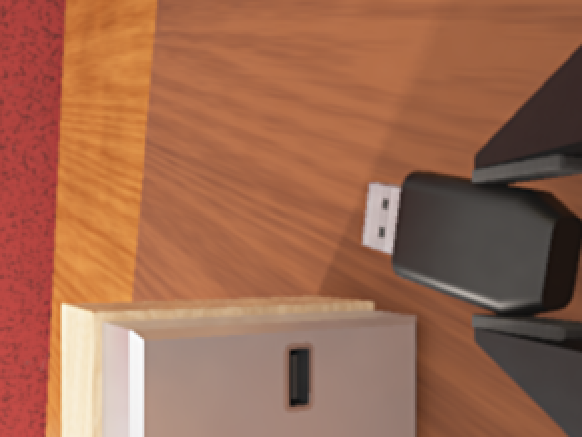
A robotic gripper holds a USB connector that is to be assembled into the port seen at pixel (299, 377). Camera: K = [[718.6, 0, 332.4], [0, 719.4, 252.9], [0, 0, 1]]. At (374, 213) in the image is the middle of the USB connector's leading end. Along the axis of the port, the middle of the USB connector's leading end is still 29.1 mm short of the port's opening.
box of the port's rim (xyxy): [288, 347, 309, 407]
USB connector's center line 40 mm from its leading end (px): (541, 258)
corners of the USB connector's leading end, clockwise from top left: (368, 180), (388, 182), (380, 245), (361, 245)
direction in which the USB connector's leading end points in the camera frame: [-0.54, -0.20, 0.82]
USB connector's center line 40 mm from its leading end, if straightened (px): (541, 200)
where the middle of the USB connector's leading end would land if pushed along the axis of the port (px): (298, 219)

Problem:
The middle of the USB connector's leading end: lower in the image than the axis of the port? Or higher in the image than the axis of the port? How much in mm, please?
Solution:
higher, 34 mm

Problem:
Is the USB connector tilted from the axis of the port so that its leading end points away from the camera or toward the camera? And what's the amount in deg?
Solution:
toward, 3°

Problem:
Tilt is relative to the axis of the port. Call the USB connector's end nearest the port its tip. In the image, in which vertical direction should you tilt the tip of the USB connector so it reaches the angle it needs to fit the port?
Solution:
Down

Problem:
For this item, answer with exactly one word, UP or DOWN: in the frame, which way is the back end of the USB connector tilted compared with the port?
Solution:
DOWN

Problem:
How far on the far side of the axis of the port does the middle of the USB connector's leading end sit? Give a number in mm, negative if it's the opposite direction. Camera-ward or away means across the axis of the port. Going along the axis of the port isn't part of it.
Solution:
-5

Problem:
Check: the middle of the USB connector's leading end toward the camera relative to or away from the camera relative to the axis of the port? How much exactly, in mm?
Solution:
toward, 5 mm

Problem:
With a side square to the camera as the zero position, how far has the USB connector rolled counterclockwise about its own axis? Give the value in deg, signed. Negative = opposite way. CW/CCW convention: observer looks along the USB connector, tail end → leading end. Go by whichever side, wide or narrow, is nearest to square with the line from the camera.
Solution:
10

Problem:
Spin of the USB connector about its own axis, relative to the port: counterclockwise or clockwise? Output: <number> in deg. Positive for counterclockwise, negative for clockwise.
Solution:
0
